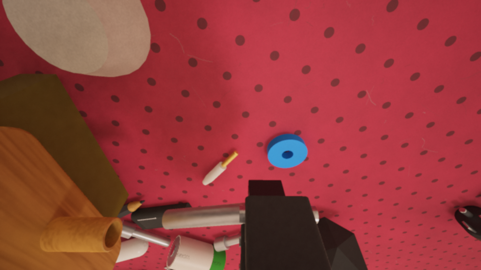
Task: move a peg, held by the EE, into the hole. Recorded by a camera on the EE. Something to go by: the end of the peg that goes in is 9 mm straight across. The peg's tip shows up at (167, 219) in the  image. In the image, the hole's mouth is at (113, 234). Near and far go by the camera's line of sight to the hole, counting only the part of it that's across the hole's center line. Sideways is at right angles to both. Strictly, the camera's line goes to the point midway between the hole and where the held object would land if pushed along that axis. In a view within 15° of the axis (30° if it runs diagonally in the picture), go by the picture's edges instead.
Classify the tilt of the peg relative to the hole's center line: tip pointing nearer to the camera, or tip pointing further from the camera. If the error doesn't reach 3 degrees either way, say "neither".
Further

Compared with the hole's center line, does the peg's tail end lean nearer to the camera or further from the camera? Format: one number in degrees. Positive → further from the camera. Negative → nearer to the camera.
-16

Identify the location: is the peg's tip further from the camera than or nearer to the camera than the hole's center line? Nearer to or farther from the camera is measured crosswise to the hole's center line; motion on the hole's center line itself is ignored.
Further

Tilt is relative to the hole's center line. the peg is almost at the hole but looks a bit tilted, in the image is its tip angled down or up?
its tip is angled down.

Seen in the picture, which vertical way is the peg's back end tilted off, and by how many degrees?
Up, 4°

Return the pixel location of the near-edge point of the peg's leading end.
(162, 219)

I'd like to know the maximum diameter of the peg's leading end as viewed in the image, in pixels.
20

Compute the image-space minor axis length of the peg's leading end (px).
11

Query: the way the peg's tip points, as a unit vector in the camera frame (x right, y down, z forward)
[-0.96, 0.17, 0.22]

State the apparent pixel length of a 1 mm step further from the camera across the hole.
1.3

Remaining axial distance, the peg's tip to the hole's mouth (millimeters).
23.4 mm

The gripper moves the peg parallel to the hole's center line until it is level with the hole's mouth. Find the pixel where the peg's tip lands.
(121, 218)

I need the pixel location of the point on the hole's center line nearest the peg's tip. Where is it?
(163, 234)
